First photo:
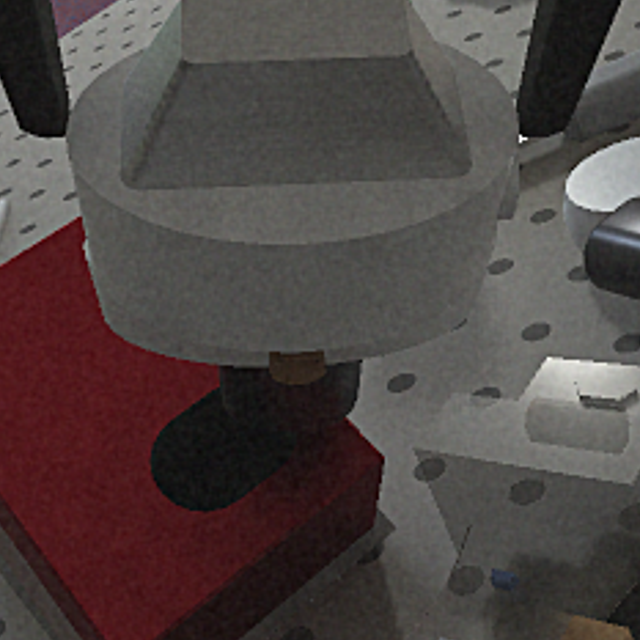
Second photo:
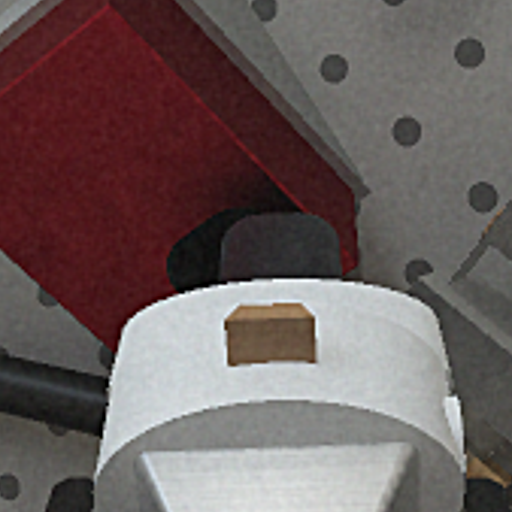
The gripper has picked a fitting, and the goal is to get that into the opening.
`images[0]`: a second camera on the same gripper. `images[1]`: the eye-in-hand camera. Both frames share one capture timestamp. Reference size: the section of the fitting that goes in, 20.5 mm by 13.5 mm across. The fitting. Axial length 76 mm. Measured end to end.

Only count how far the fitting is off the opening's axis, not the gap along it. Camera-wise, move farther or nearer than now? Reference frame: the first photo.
Nearer
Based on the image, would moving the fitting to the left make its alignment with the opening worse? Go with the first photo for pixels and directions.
No
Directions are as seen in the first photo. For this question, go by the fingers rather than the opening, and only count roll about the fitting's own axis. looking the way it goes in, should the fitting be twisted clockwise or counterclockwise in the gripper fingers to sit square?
clockwise
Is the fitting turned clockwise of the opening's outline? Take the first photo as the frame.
Yes.
